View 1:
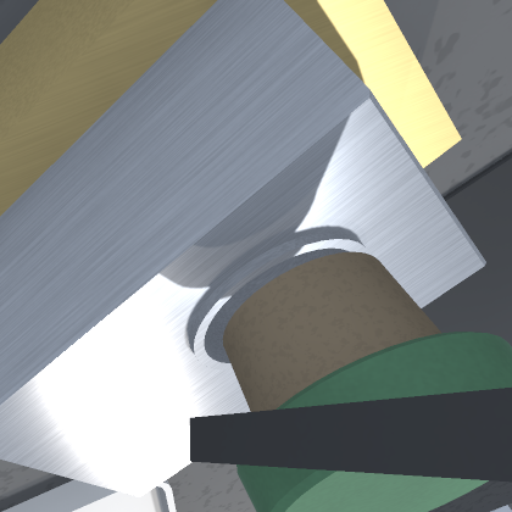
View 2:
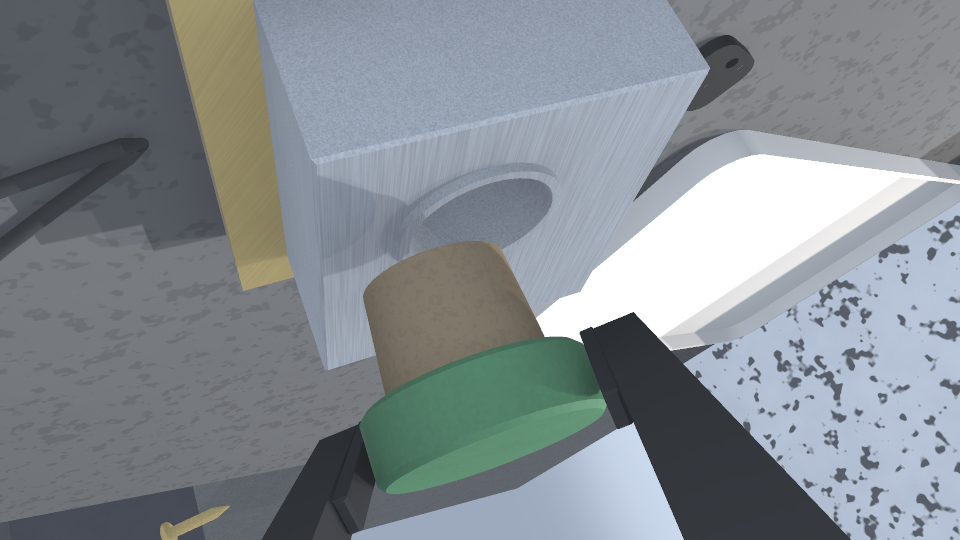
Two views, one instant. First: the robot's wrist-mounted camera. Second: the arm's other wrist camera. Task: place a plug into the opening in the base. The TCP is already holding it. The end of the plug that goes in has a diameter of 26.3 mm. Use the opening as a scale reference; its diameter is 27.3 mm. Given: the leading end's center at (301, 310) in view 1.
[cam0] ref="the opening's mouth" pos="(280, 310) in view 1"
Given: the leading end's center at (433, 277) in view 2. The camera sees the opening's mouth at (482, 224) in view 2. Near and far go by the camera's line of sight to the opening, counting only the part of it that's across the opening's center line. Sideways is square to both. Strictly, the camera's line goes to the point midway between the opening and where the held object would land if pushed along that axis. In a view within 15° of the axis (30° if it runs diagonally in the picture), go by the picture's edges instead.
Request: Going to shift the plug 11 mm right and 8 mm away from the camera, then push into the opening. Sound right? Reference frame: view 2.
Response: Not yet. Tilt the plug's rear end 2° right and 3° towards the camera, pivoting on its leading end. Then make that move, and slide it straight in.
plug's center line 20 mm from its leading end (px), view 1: (368, 420)
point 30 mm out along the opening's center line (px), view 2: (550, 376)
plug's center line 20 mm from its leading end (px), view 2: (474, 390)
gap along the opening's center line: 9 mm
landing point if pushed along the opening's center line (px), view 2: (415, 231)
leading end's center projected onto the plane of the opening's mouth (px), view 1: (270, 268)
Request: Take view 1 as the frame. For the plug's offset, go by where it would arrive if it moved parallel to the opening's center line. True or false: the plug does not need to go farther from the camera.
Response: False
